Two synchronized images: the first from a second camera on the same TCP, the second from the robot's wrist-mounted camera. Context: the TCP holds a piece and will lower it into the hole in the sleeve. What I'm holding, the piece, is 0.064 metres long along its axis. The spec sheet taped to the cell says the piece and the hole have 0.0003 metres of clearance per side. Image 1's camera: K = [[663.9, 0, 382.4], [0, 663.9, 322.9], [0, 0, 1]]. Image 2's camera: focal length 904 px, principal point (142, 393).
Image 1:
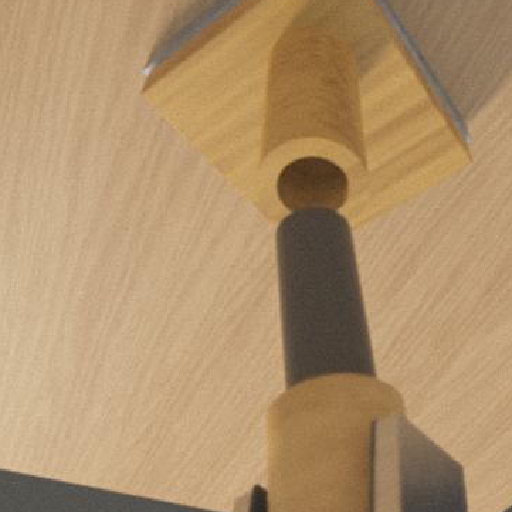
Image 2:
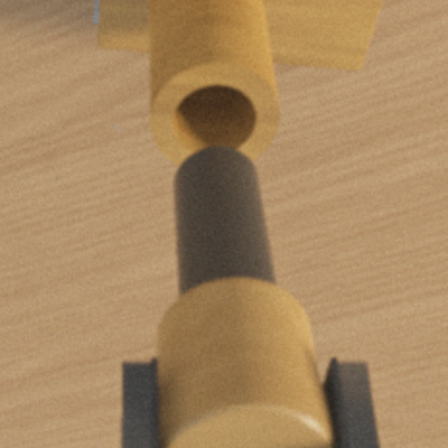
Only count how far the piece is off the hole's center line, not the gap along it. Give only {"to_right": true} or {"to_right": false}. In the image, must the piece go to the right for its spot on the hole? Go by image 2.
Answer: {"to_right": true}
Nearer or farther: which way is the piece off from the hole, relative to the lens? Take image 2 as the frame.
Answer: Farther
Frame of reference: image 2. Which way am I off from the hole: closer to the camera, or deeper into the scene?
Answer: Deeper into the scene.
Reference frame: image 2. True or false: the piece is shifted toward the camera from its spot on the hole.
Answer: False
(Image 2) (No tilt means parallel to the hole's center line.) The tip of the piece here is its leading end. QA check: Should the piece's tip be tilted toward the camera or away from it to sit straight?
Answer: The tip should be tilted 7° toward the camera.
